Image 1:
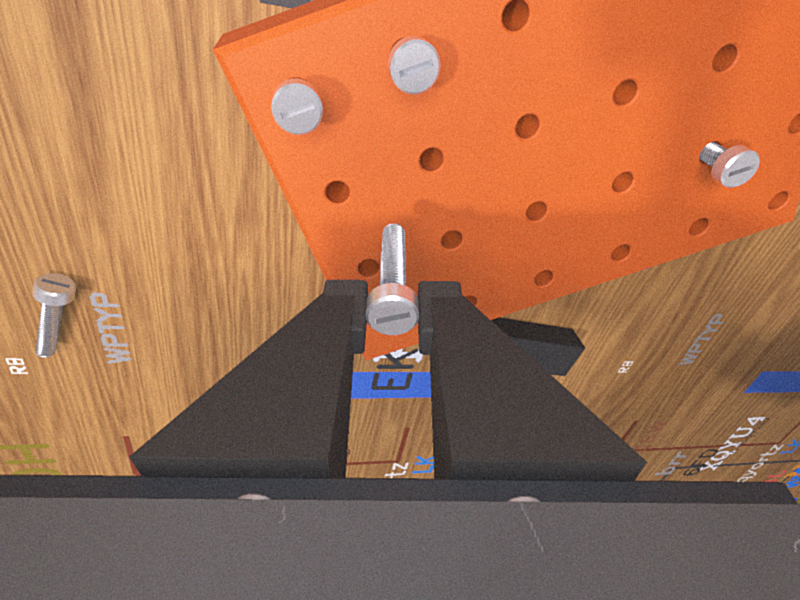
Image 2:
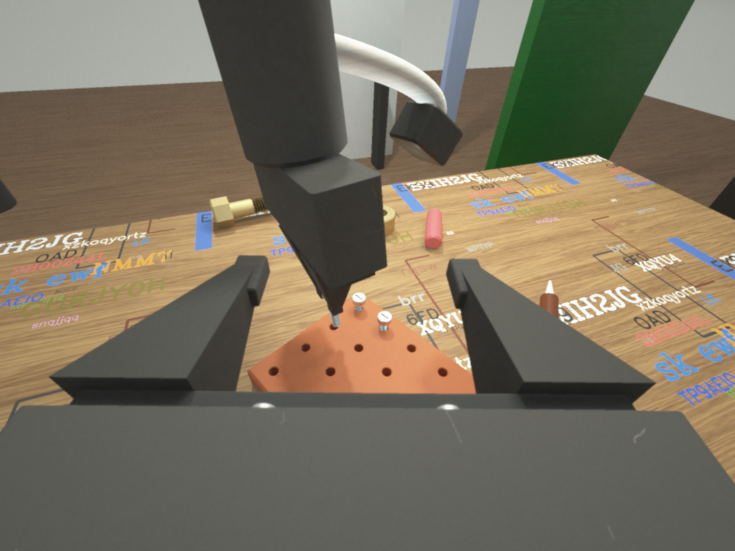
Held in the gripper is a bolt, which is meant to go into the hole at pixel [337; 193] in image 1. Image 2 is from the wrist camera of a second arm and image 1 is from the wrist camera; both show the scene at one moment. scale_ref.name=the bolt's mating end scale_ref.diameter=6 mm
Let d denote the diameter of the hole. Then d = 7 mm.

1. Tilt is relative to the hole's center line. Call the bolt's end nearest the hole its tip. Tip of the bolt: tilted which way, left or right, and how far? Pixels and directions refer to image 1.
9.9° to the right
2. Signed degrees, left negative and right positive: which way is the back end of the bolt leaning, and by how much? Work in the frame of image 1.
-9.9°
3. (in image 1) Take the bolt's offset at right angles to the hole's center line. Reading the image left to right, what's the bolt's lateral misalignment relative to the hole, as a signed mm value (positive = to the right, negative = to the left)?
+12 mm
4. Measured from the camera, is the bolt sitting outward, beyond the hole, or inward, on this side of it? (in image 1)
Outward
